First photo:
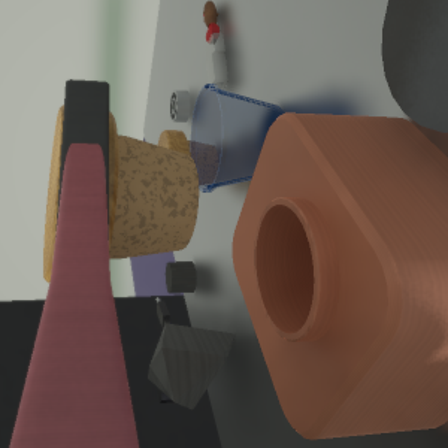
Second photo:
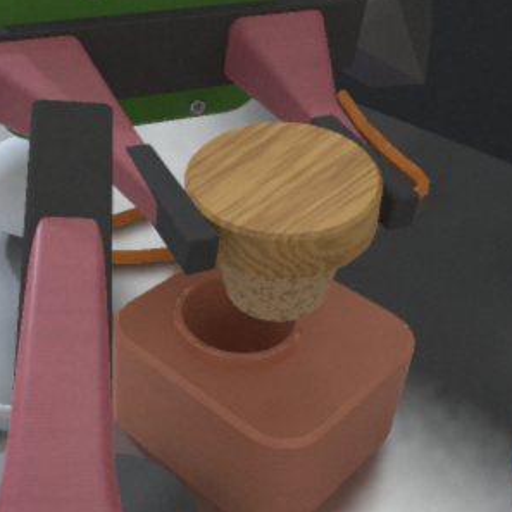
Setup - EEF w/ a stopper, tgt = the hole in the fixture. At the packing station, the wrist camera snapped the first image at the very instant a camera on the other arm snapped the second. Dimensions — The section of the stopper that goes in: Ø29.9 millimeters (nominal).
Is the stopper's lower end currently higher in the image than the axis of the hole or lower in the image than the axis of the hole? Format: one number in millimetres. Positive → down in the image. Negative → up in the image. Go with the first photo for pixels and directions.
-16
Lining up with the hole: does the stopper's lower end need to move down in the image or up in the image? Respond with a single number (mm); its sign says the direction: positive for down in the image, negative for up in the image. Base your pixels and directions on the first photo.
16
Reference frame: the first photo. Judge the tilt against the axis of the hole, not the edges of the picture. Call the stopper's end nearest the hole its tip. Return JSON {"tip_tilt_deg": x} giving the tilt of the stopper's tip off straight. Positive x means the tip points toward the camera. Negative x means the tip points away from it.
{"tip_tilt_deg": -5}
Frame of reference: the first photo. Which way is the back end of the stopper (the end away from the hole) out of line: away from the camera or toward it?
Toward it
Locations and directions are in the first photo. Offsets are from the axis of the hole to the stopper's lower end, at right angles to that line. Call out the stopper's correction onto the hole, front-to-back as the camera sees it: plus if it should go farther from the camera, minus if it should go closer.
-6 mm
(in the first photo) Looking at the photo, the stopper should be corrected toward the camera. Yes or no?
Yes
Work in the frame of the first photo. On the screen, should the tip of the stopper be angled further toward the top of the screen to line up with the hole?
Yes
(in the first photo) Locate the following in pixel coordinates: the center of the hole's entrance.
(281, 267)
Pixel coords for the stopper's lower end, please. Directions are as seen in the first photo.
(181, 201)
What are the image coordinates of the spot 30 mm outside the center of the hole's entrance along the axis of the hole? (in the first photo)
(161, 269)
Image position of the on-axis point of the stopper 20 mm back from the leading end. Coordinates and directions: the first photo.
(103, 195)
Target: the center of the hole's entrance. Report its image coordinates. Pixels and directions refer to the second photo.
(238, 313)
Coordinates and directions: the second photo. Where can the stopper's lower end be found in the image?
(276, 284)
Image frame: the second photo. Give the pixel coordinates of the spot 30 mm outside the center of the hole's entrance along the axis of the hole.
(248, 221)
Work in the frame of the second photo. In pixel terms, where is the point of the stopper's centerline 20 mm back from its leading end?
(280, 219)
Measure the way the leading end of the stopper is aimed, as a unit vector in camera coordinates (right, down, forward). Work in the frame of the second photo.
[0.03, 0.75, 0.67]
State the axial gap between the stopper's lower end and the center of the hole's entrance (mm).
23
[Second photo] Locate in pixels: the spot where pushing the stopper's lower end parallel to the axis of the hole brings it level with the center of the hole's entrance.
(266, 355)
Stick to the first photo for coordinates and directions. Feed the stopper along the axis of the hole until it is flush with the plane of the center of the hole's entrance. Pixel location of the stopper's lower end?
(268, 202)
